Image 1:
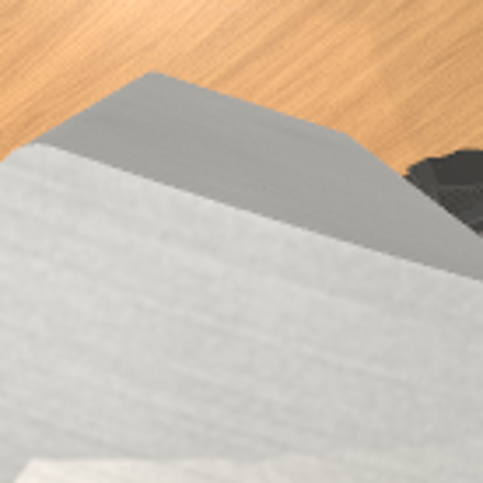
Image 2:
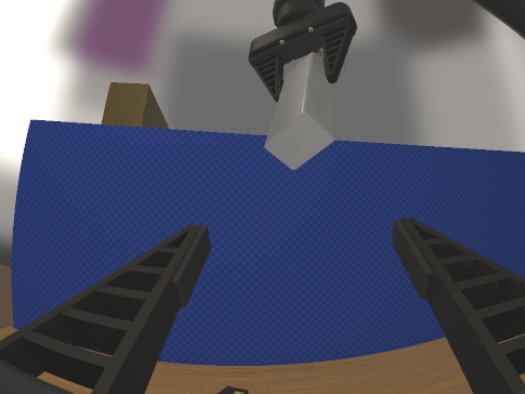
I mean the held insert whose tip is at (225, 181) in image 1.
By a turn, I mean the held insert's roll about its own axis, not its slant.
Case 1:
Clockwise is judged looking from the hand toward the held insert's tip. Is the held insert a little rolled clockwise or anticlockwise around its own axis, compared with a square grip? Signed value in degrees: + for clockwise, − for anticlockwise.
20
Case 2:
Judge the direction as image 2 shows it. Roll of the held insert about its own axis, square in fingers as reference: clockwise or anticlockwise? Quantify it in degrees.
anticlockwise, 20°
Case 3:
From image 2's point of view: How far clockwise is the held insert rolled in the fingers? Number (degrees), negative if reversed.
-20
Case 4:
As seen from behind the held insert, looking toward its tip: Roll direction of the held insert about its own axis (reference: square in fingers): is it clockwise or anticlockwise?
clockwise
